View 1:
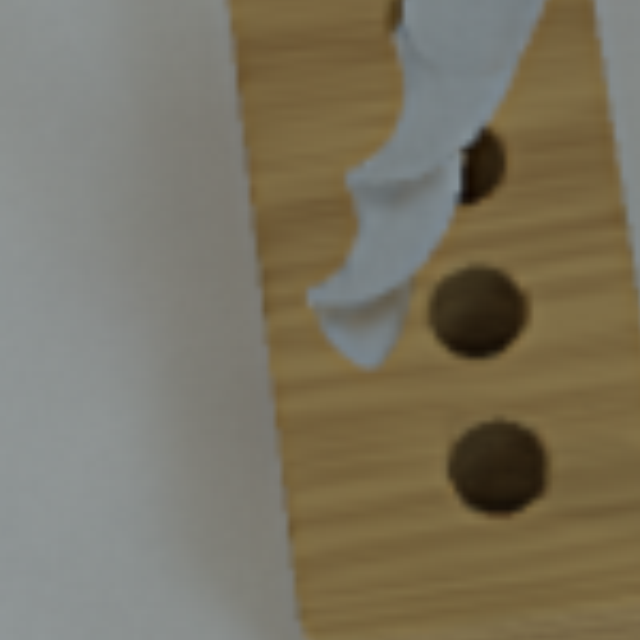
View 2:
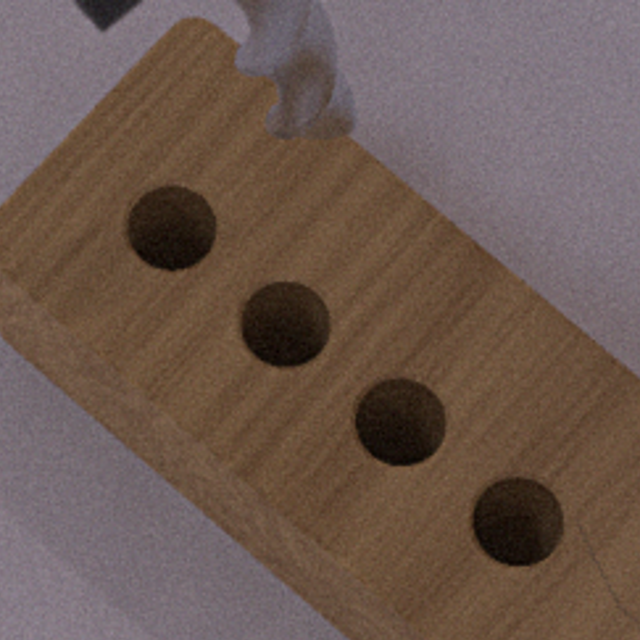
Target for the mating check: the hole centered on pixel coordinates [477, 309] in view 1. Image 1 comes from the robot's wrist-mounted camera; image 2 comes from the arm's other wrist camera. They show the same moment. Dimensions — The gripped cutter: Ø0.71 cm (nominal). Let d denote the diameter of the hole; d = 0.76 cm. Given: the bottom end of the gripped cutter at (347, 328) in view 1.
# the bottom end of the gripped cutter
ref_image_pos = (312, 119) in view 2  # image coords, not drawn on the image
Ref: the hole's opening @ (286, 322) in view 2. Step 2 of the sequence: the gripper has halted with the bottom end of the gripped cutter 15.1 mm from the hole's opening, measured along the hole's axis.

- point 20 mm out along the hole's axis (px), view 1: (466, 192)
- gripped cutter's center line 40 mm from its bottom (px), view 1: (456, 45)
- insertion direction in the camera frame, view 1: [0.00, 0.26, 0.97]
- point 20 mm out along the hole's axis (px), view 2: (302, 238)
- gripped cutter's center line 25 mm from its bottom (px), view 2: (276, 27)
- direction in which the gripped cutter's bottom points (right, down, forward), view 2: [0.17, 0.01, 0.99]
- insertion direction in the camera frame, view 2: [0.00, 0.18, 0.98]
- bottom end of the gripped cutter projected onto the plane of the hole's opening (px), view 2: (298, 191)
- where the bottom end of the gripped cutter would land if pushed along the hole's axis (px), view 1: (364, 408)

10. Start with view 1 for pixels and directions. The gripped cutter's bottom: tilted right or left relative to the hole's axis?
left

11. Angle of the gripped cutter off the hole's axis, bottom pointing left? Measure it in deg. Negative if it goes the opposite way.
13

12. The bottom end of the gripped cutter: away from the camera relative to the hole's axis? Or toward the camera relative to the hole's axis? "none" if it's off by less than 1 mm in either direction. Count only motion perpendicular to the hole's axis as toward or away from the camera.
toward

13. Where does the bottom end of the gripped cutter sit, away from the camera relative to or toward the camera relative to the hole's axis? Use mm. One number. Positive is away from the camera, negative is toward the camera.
-7

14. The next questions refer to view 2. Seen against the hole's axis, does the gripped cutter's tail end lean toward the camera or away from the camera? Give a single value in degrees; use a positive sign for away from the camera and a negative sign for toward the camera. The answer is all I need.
-11

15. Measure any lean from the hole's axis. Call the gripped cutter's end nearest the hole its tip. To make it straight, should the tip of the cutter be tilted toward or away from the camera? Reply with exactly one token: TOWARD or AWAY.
TOWARD
